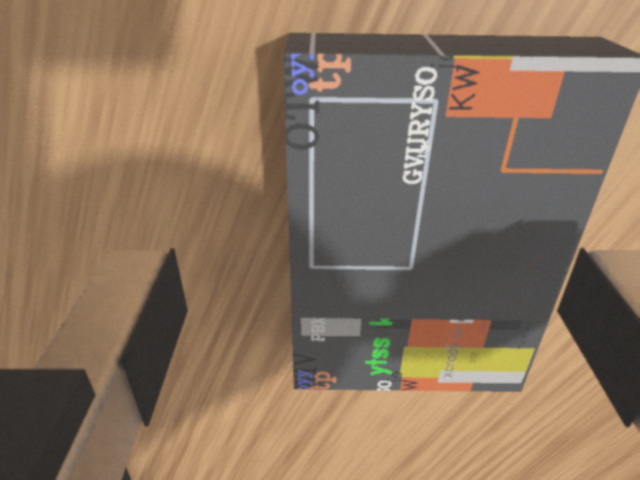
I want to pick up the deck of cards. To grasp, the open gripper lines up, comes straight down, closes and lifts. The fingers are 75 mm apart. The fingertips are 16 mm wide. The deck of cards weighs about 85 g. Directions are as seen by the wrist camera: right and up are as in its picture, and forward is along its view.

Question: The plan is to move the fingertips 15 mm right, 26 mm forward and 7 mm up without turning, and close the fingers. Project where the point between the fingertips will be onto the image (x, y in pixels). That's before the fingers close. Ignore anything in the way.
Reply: [423, 244]

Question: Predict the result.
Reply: It's held firmly, and lifts cleanly.

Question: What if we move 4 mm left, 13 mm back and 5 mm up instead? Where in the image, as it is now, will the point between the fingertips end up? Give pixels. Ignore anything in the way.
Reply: [362, 257]
